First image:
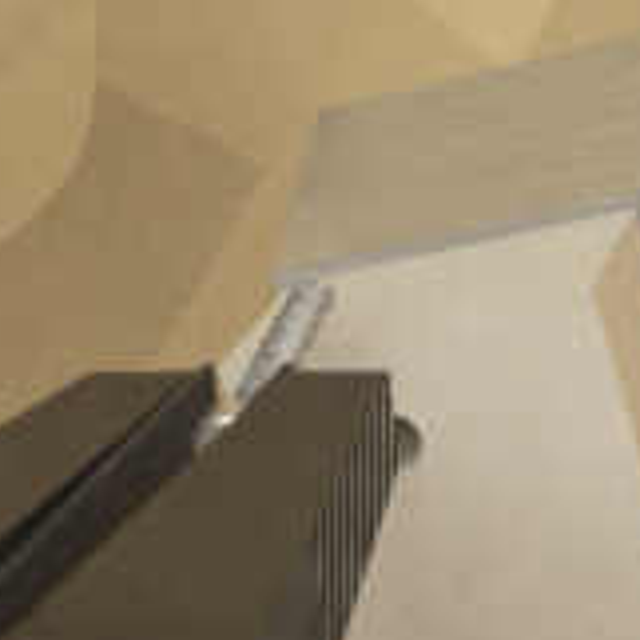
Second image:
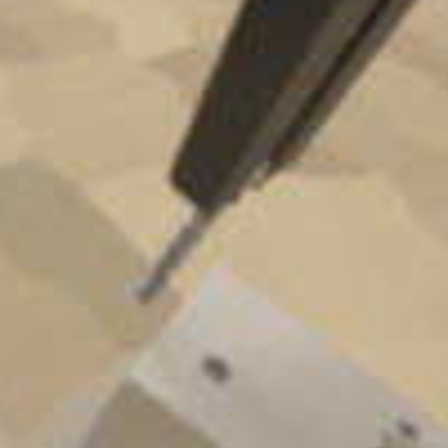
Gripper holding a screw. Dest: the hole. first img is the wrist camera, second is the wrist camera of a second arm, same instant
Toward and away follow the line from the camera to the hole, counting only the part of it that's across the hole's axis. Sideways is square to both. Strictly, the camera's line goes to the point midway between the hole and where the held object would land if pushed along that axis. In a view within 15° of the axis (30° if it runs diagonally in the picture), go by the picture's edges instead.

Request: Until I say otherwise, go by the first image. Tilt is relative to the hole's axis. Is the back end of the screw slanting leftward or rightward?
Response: It slants rightward.

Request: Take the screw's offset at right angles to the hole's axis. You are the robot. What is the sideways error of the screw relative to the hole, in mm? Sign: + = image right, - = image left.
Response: -4 mm

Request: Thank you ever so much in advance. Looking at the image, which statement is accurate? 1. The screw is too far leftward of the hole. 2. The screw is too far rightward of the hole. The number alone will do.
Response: 1

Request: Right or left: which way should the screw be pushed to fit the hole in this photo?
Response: It should be pushed to the right.

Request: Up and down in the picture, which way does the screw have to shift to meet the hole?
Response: Down

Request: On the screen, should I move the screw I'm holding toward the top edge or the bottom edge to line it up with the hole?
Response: bottom

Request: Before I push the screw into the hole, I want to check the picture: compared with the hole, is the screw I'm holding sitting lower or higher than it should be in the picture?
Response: higher

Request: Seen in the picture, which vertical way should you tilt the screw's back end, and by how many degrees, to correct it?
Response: Up, 4°

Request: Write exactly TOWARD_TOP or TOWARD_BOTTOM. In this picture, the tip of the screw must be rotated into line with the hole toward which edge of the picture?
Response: TOWARD_BOTTOM
